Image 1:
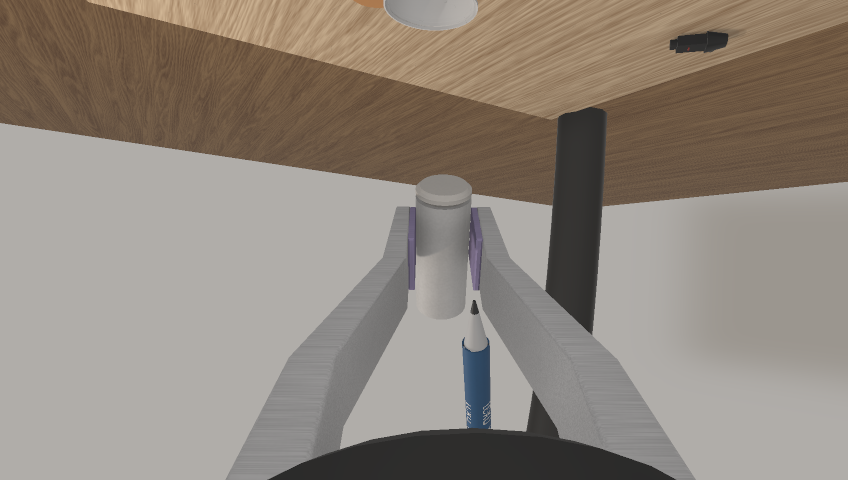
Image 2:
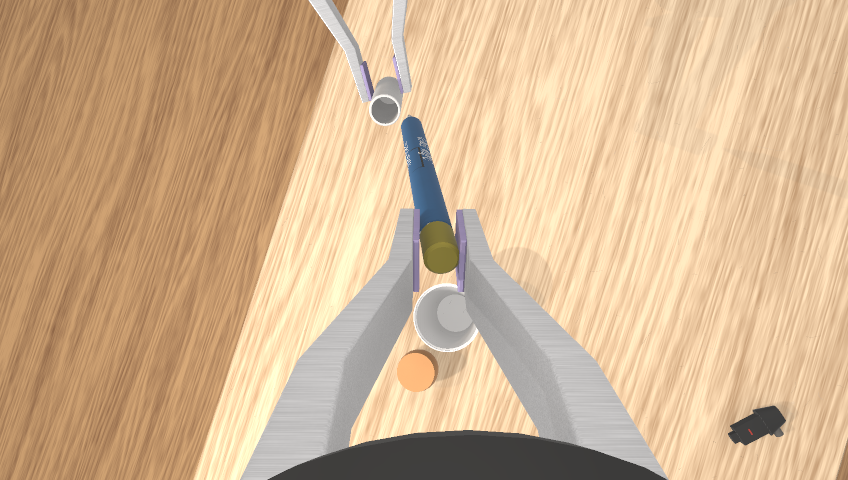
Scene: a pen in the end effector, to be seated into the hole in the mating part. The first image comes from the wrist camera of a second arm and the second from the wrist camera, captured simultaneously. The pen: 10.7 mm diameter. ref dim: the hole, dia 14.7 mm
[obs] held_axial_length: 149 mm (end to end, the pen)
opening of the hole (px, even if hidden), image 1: (440, 304)
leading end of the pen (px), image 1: (474, 300)
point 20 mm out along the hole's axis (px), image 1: (439, 345)
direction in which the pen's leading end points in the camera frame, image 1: [-0.08, -0.83, -0.55]
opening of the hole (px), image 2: (384, 110)
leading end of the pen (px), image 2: (408, 115)
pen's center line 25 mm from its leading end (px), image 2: (412, 129)
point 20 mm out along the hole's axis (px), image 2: (382, 121)
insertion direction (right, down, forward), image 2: [0.00, -0.49, 0.87]
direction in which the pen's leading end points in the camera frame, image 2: [-0.09, -0.49, 0.87]
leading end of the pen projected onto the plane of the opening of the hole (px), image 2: (409, 114)
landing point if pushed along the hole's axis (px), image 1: (474, 295)
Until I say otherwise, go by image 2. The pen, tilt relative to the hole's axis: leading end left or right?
left
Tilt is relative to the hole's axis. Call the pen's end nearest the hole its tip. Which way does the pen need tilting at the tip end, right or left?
Right
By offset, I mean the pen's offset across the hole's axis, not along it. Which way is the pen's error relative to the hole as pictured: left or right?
Right
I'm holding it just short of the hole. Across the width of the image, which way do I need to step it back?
To the left.
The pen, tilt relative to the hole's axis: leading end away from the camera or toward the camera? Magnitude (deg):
away, 1°
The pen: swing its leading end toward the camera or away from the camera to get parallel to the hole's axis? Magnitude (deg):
toward, 1°
